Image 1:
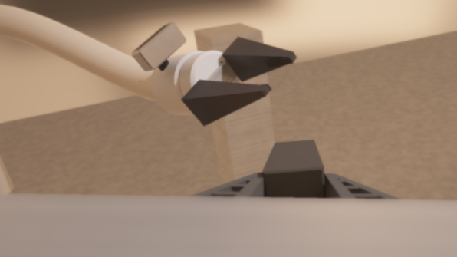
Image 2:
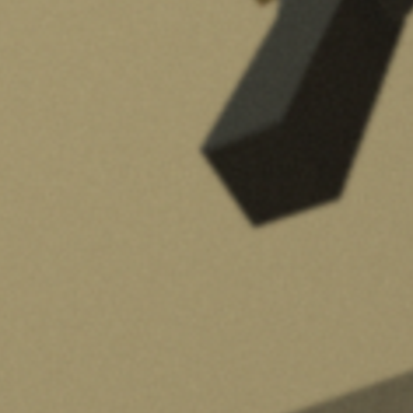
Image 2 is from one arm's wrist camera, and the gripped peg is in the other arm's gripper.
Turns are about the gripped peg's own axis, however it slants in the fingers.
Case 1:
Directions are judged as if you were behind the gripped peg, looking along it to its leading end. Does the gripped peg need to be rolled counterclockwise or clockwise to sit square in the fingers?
Clockwise
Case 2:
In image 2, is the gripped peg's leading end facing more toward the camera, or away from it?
Toward
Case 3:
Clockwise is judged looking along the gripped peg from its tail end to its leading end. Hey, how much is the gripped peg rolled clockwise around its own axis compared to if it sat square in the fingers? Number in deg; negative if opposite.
-6
